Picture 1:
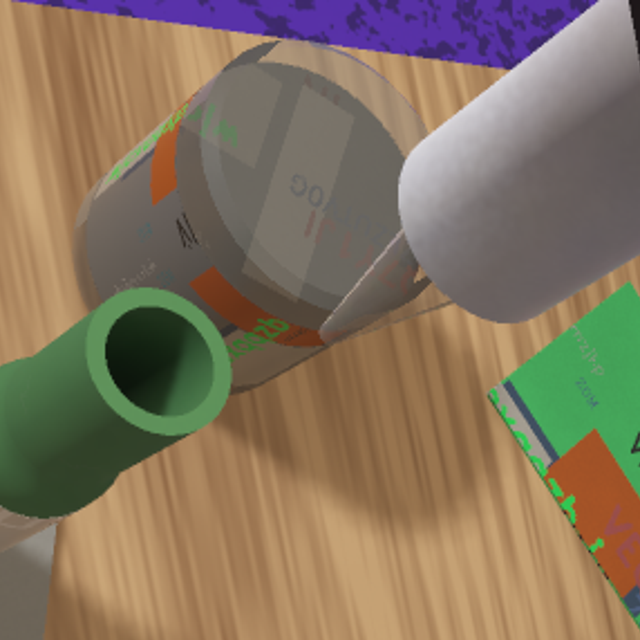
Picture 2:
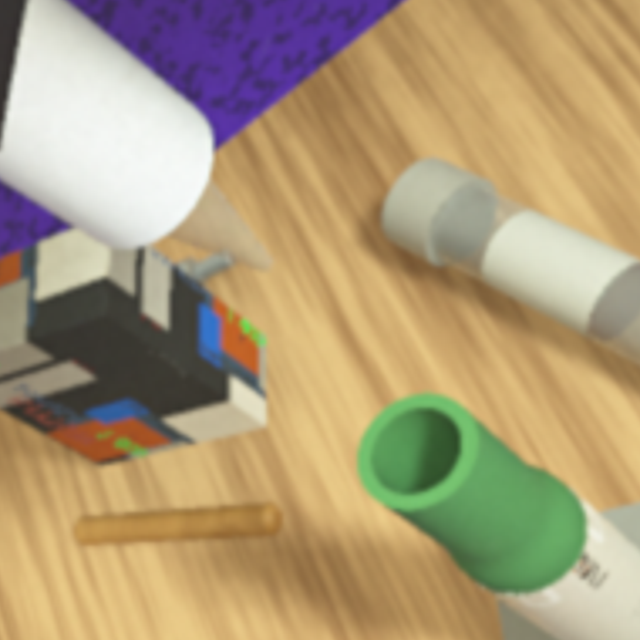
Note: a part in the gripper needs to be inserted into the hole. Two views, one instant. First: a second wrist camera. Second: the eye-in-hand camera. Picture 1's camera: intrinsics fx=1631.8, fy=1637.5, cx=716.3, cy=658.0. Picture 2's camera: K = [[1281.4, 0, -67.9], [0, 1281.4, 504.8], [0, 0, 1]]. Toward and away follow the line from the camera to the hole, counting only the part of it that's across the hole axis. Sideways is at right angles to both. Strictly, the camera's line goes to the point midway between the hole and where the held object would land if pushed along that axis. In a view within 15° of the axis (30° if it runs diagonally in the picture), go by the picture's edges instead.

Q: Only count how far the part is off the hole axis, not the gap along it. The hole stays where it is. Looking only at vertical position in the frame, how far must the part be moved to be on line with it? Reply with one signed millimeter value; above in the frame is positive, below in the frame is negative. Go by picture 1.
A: +6.5 mm

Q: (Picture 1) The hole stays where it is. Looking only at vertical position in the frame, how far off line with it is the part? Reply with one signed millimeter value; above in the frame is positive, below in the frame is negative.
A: -6.5 mm

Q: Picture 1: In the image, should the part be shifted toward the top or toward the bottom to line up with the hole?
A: Toward the top

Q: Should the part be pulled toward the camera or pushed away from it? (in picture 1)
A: pushed

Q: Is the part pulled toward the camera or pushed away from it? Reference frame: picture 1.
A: pulled

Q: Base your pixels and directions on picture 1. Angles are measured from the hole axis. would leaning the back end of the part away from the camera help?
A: no

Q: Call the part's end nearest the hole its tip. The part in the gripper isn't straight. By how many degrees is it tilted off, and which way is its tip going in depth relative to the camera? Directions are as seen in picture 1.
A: 3°, tip toward the camera

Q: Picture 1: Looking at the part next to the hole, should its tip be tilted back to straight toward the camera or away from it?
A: Its tip should be tilted back away from the camera.

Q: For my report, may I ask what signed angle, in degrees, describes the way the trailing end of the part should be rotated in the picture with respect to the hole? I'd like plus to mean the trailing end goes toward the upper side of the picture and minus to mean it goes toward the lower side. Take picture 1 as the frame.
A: -3°

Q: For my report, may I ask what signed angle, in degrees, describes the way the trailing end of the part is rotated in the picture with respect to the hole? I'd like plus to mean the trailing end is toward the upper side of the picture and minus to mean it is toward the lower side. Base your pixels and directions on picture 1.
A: +3°
